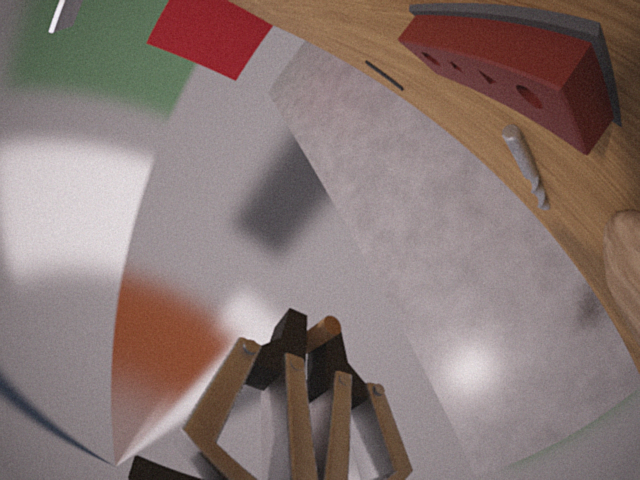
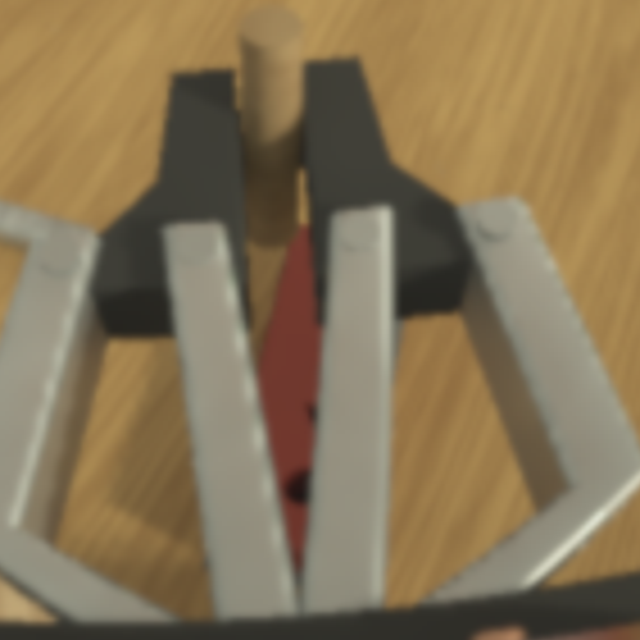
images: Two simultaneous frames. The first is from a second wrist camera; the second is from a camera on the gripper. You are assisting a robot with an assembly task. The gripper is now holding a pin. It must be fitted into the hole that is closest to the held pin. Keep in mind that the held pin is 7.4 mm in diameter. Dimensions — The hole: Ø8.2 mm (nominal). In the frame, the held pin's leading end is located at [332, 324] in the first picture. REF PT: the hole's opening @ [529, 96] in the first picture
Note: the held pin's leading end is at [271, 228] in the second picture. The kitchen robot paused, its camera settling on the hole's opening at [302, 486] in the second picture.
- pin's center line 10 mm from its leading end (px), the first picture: [316, 336]
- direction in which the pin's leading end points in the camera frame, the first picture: [0.56, -0.61, -0.56]
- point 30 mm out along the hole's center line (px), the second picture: [301, 421]
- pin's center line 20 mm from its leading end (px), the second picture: [271, 121]
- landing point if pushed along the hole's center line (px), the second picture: [287, 487]
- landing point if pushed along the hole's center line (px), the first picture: [536, 105]
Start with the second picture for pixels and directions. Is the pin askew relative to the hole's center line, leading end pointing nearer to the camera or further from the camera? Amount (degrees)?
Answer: 5° nearer
